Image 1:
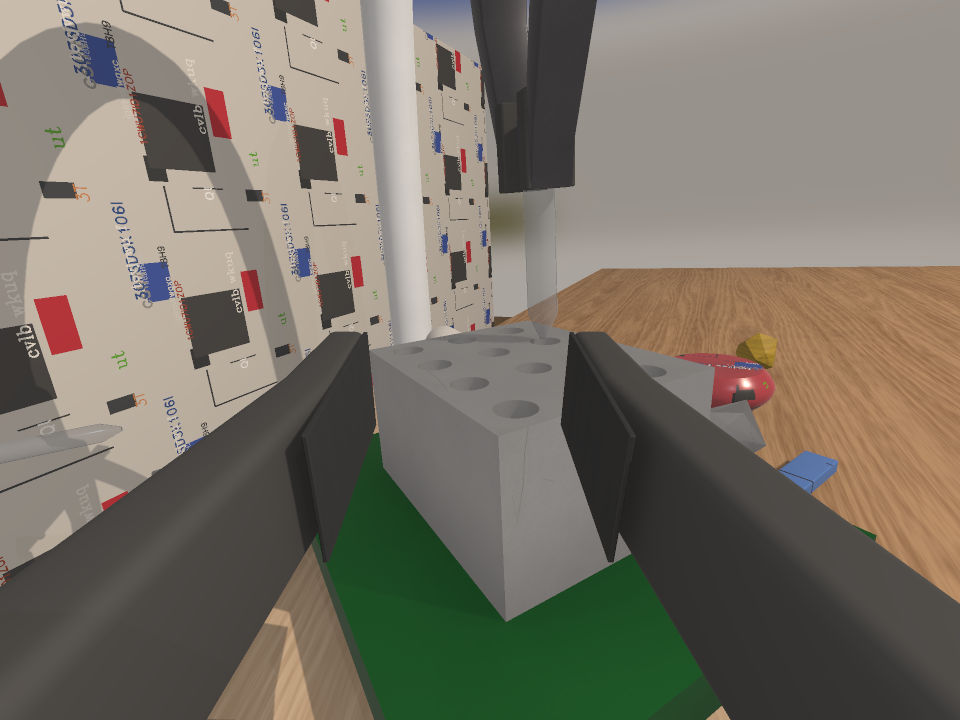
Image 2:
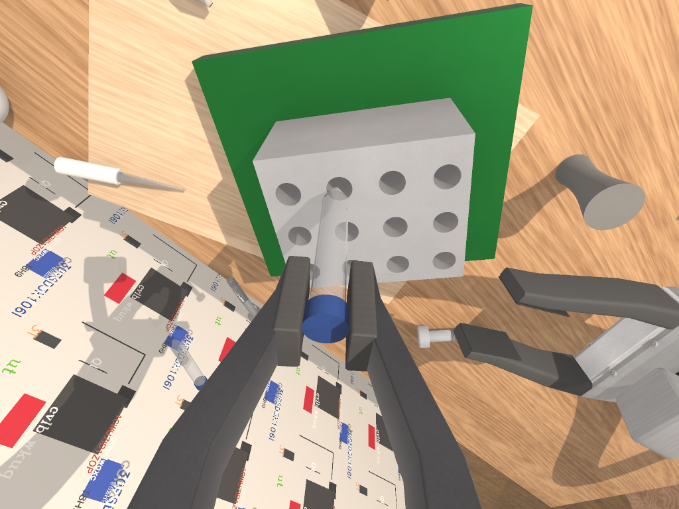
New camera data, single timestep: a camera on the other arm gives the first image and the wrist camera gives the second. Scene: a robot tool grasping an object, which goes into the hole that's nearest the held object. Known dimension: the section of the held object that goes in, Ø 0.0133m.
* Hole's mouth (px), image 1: x=545, y=341
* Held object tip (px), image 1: x=543, y=338
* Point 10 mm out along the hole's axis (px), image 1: x=545, y=319
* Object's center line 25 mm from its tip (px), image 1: x=541, y=284
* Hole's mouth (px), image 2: x=339, y=188
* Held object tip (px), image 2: x=336, y=190
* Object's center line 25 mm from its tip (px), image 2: x=334, y=216
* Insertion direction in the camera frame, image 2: [0.04, -0.62, 0.78]
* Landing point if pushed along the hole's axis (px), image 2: x=336, y=189
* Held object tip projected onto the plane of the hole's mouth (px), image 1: x=543, y=340
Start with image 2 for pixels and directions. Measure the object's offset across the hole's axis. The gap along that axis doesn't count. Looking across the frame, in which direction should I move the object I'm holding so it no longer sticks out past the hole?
To the right.
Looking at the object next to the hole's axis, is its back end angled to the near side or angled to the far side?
Far side
